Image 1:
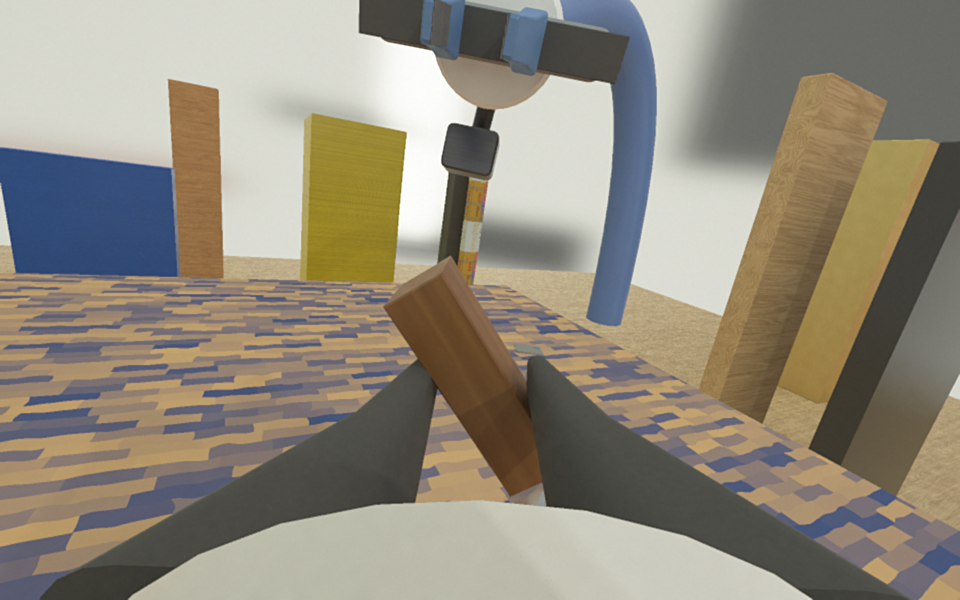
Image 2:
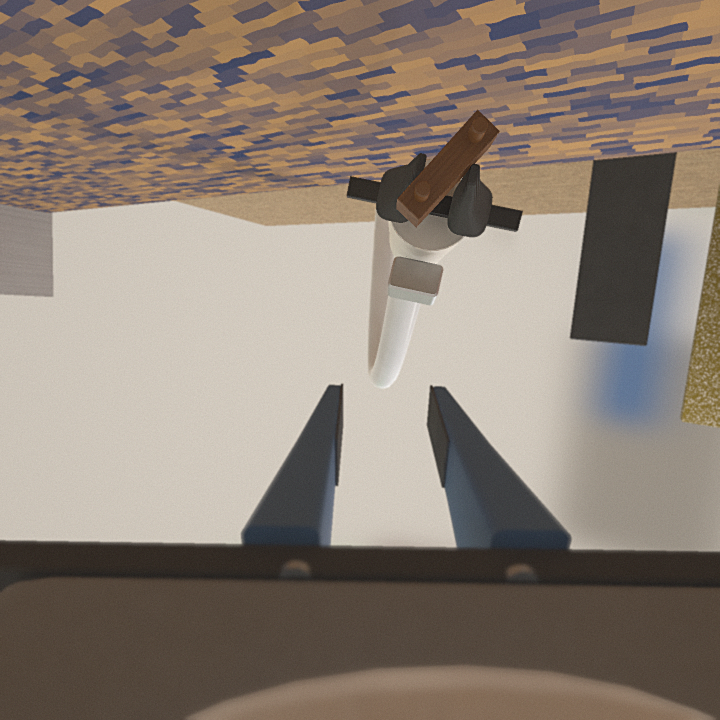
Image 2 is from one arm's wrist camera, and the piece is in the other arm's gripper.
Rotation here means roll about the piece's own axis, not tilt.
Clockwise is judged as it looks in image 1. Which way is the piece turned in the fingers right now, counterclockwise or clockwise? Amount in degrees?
counterclockwise, 30.9°

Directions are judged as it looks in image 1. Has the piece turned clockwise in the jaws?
no

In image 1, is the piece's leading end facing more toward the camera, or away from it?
away
